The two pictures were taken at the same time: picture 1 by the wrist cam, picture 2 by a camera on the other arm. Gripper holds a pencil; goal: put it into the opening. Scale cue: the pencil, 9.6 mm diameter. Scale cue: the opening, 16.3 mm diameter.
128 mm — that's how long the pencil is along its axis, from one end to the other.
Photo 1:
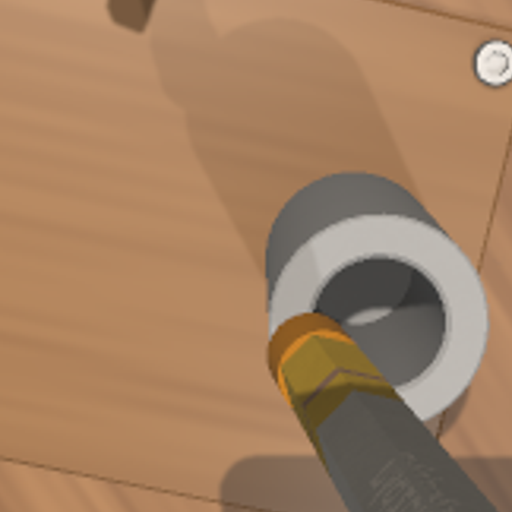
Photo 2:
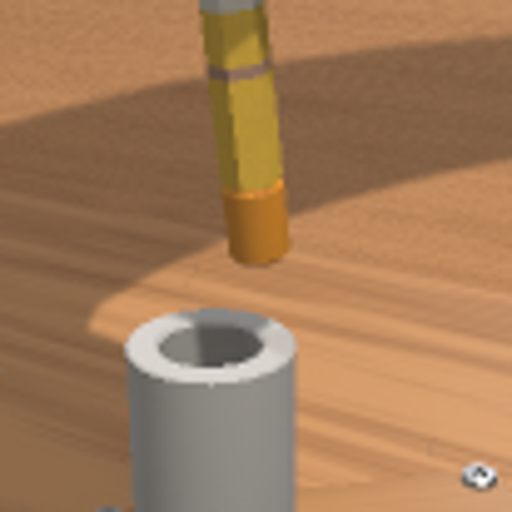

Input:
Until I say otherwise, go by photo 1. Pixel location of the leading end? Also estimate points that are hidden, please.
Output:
[307, 353]
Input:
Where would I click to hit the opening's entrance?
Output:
[379, 325]
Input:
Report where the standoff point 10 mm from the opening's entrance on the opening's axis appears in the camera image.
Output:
[385, 341]
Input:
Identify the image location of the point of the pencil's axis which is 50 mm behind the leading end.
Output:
[388, 470]
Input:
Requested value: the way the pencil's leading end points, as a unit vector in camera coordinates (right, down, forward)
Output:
[-0.15, -0.22, 0.96]
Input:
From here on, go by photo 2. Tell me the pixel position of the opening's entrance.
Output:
[210, 342]
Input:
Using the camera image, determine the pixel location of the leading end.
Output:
[260, 256]
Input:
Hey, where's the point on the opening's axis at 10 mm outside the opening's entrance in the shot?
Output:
[209, 283]
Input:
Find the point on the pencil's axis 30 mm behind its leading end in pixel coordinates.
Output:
[239, 70]
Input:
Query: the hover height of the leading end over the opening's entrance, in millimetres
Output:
13 mm
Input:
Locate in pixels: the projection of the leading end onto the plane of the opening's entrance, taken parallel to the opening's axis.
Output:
[260, 330]
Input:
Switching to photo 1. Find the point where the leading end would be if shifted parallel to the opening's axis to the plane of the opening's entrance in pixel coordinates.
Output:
[304, 332]
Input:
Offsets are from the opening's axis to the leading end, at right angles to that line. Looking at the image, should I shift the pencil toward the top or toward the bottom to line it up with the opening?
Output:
Shift it toward the top of the image.
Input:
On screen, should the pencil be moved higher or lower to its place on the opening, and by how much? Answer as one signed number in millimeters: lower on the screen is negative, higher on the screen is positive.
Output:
+1 mm
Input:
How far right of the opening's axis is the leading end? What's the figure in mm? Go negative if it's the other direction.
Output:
-9
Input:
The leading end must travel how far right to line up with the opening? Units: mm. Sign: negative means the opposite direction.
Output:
+9
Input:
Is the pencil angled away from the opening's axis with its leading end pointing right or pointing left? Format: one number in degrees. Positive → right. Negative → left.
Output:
-6
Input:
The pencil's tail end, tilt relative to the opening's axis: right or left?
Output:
right
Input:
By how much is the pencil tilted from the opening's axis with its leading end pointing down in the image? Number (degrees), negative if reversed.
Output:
0
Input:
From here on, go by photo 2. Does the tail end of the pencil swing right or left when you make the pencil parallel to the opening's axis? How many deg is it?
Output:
right, 5 degrees
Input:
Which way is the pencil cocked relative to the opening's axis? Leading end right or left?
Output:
right
